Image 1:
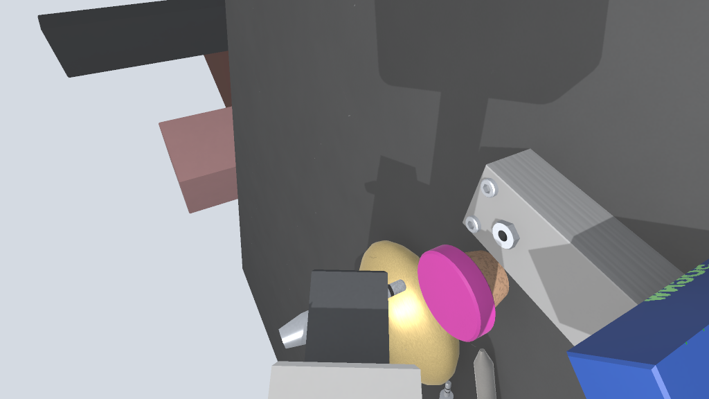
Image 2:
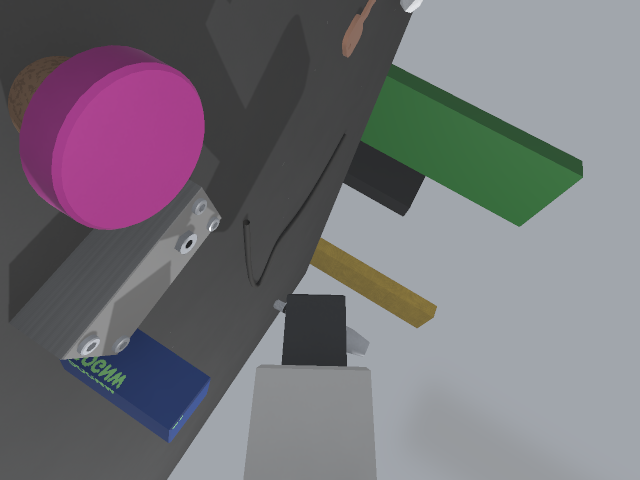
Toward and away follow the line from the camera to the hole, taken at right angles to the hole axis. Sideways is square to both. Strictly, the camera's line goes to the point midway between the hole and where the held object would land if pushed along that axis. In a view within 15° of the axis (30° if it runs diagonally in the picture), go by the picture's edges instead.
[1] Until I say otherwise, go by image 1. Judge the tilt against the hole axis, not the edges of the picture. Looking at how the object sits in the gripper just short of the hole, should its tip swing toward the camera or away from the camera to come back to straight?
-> Its tip should swing 10° away from the camera.
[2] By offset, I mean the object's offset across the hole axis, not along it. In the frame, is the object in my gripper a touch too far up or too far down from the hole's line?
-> down
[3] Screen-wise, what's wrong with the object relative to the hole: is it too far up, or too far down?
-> It's too far down on the screen.
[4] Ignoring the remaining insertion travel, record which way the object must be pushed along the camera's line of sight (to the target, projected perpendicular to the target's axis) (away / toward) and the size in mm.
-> Away, 1.9 mm
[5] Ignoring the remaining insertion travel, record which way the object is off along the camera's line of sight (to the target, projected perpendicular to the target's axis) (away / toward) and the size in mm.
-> Toward, 1.9 mm
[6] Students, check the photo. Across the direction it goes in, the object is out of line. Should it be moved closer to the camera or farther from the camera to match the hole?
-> Farther
